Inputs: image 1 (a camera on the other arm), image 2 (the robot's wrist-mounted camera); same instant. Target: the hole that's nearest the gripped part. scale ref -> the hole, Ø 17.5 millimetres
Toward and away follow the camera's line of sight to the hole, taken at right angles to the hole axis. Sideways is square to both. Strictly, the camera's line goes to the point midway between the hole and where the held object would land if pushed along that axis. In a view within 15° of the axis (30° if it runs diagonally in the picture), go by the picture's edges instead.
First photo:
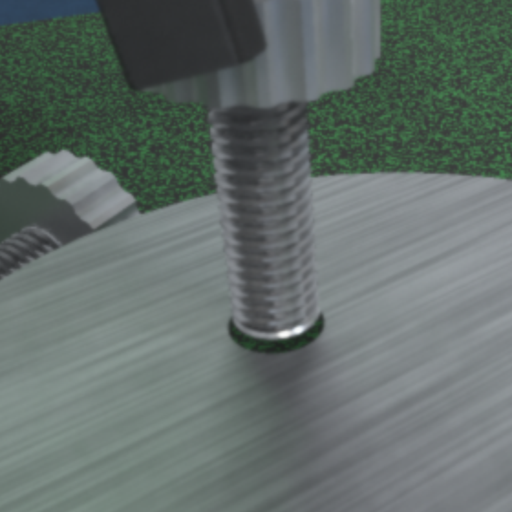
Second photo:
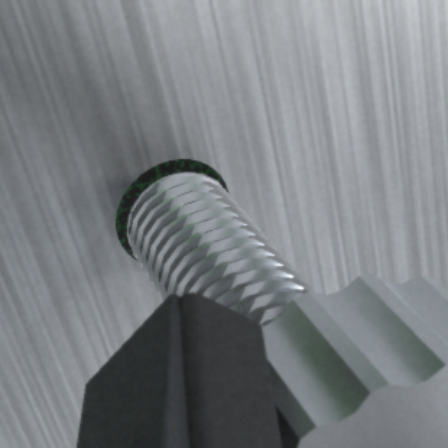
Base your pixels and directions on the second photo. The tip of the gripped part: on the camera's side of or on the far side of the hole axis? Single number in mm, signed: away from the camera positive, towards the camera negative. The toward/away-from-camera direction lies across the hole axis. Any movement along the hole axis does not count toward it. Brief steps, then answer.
The second photo: tip at (177, 220), hole at (173, 214)
The first photo: tip at (275, 315), hole at (276, 323)
Let g be the gap along the axis, d the offset away from the second photo's camera, and s the offset to the right in the second photo
s ≈ 0.0 mm
In the second photo it looks 0.9 mm out along the axis: 0.57 g + 0.82 d = 0.9
In the first photo it looks 1.5 mm out along the axis: 0.81 g - 0.44 d - 0.39 s = 1.5
Solving: g = 1.8 mm, d = -0.1 mm
=> -0.1
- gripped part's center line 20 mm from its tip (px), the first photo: (267, 217)
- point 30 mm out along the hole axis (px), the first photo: (262, 174)
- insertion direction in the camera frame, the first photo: [0.00, 0.78, 0.62]
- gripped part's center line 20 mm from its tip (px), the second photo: (231, 293)
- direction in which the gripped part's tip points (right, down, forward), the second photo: [-0.29, -0.51, 0.81]
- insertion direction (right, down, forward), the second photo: [-0.29, -0.51, 0.81]
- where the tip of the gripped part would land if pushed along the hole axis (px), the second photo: (172, 214)
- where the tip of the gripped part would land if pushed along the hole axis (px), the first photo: (276, 323)
